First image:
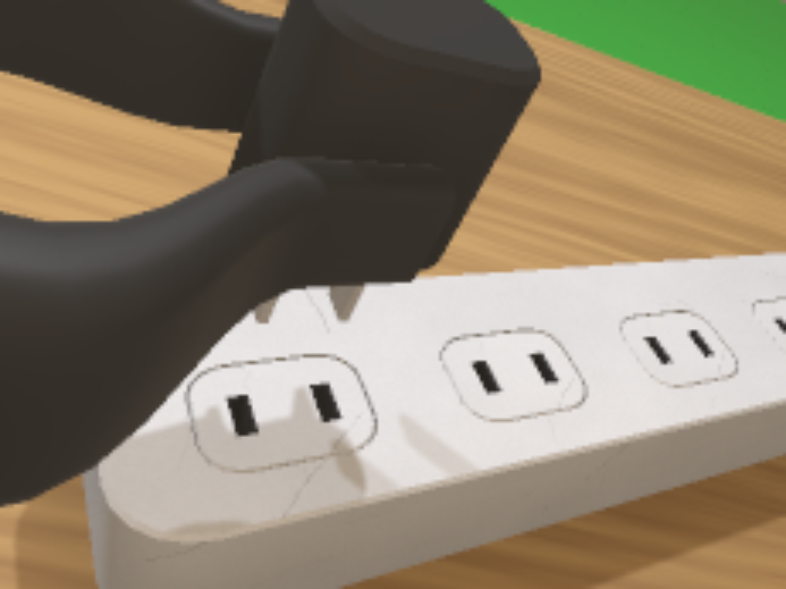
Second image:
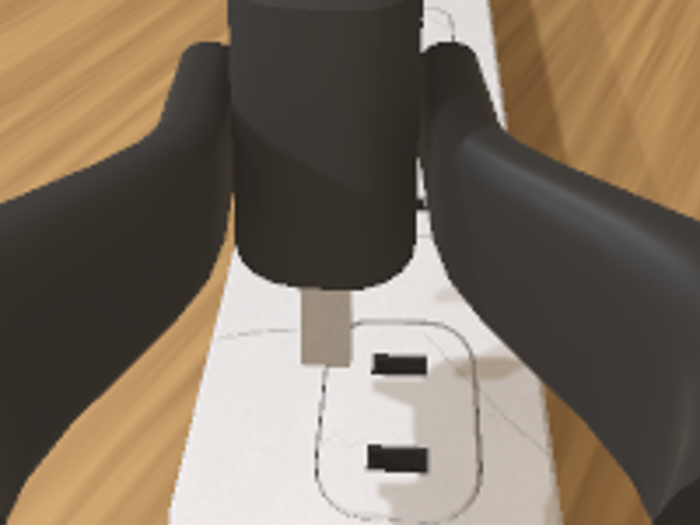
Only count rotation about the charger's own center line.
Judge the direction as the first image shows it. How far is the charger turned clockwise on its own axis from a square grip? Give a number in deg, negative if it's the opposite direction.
+4.7
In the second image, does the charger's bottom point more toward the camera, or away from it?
Away
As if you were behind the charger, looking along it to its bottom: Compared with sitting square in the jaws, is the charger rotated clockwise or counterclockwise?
Clockwise
